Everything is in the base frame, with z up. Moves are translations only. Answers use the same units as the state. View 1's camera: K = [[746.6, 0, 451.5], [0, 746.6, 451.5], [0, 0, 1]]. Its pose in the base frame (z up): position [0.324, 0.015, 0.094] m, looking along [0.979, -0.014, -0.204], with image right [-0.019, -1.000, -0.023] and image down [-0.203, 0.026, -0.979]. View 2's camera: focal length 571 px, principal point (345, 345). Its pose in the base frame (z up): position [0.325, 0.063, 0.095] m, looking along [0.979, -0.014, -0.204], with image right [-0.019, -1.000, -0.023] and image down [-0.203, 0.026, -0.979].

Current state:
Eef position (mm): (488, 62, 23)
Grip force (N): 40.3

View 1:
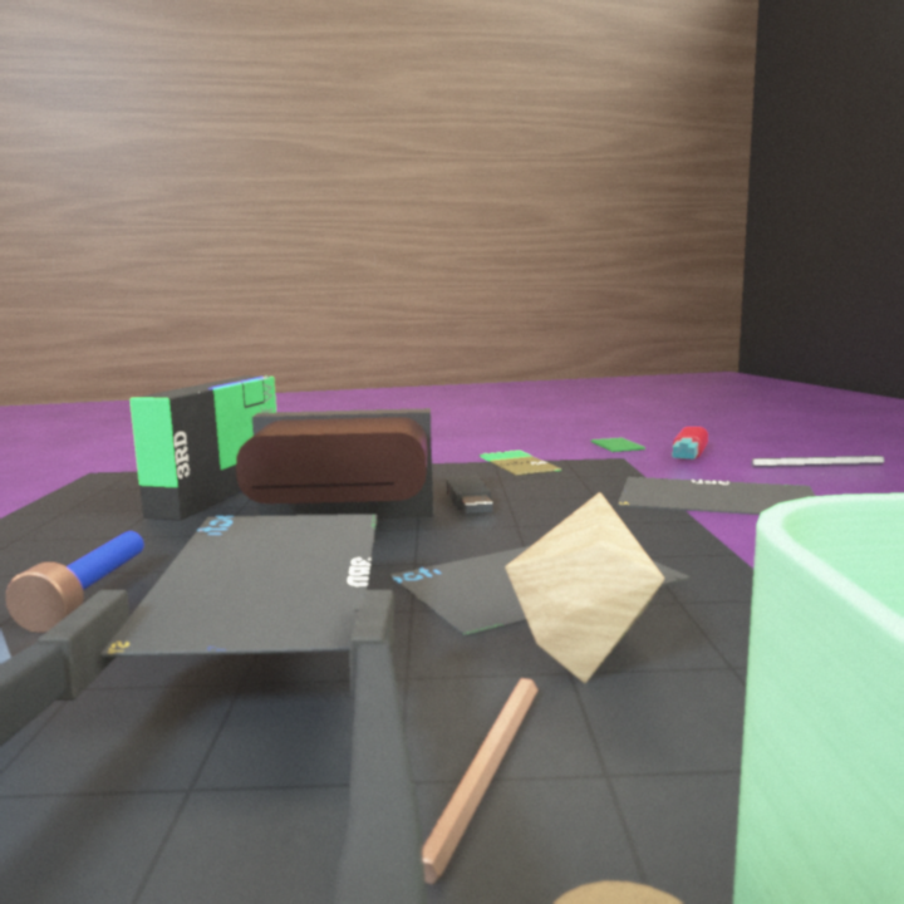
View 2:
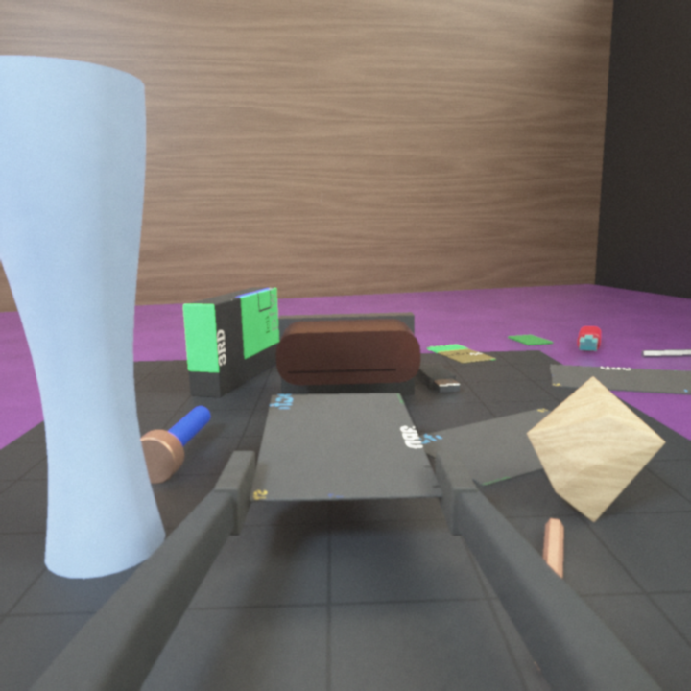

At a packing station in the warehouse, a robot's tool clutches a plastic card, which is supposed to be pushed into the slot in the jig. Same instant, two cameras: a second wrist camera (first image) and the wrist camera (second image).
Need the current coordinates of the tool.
(488, 62, 23)
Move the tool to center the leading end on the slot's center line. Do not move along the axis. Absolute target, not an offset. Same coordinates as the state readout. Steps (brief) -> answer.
Now at (488, 62, 23)
Move by (0, -3, -1)
x: 488 + 0 = 488
y: 62 - 3 = 59
z: 23 - 1 = 22
Answer: (488, 59, 22)
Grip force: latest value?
40.3 N
